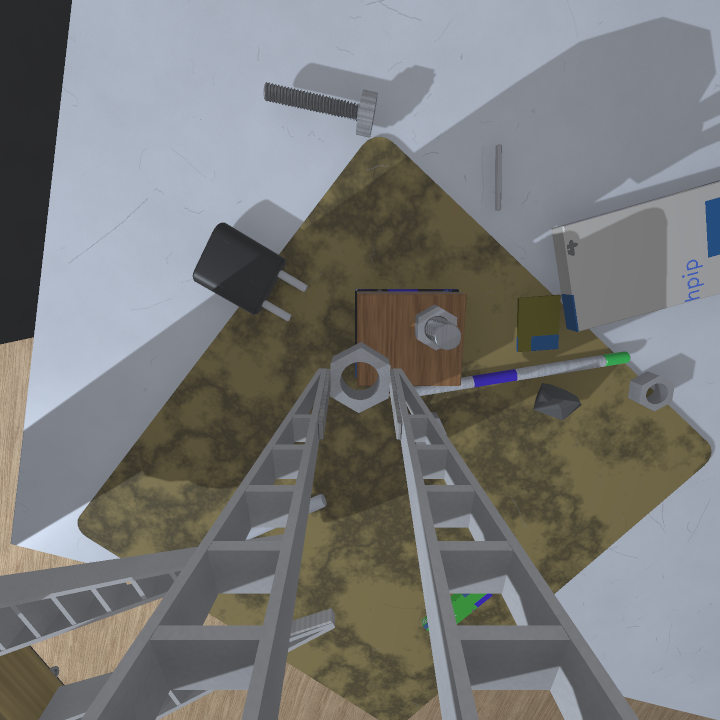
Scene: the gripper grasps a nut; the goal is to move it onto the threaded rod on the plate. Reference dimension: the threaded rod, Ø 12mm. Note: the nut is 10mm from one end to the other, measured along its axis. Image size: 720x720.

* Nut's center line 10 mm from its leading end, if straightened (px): [360, 381]
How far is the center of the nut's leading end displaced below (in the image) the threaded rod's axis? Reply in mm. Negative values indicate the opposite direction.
6.3
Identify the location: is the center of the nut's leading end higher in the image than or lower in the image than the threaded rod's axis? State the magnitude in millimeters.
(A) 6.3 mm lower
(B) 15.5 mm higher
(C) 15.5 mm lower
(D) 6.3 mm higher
A
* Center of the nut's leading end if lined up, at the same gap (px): [471, 355]
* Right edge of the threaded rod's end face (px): [461, 337]
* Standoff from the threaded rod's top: 34.8 mm
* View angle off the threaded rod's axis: 17 deg
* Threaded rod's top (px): [448, 337]
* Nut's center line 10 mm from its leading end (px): [360, 381]
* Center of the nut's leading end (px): [359, 372]
